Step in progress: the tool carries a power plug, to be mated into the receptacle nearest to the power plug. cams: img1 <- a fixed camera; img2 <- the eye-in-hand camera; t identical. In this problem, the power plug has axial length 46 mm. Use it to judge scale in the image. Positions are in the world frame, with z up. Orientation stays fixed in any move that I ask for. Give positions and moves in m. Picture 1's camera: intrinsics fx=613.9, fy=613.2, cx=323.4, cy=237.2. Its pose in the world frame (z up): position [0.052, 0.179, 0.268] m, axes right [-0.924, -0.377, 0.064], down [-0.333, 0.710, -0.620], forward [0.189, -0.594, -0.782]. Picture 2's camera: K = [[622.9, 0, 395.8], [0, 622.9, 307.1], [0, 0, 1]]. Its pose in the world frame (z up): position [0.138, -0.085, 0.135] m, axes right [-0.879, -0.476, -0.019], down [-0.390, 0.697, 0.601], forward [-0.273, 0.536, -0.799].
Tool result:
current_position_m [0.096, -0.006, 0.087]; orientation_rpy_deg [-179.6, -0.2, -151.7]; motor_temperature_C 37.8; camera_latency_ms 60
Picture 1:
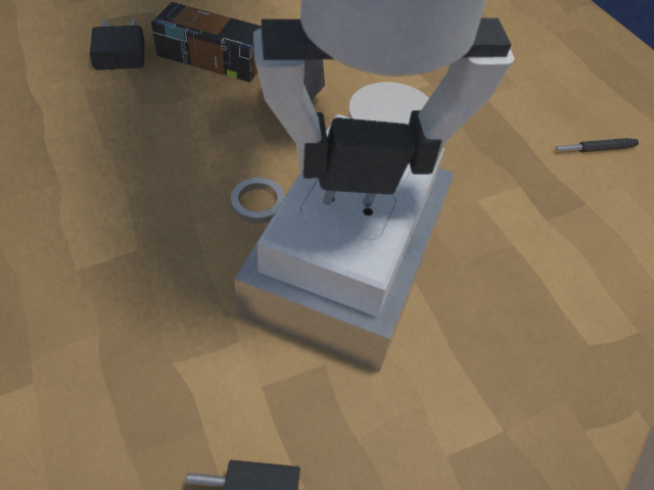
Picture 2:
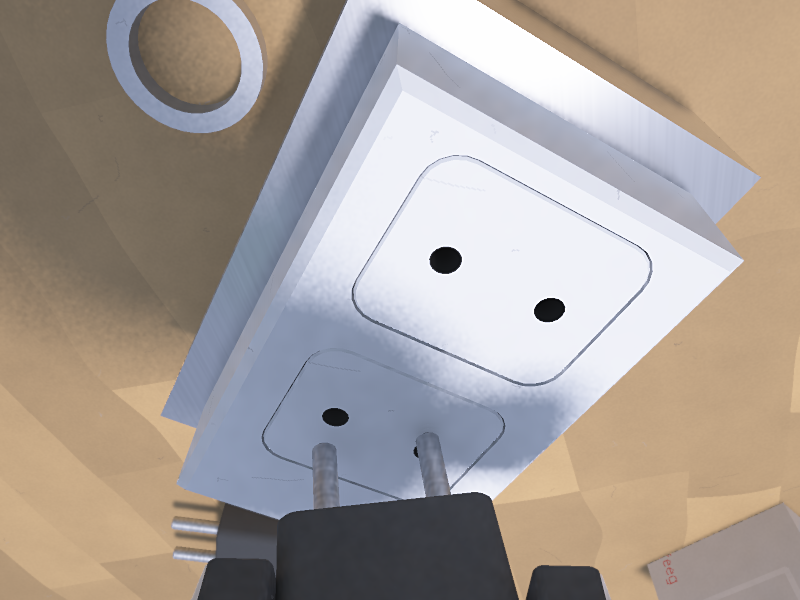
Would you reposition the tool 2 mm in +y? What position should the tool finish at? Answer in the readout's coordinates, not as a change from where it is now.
[0.096, -0.004, 0.087]
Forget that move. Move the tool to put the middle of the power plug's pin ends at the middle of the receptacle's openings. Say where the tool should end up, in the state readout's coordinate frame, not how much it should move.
[0.095, -0.007, 0.085]
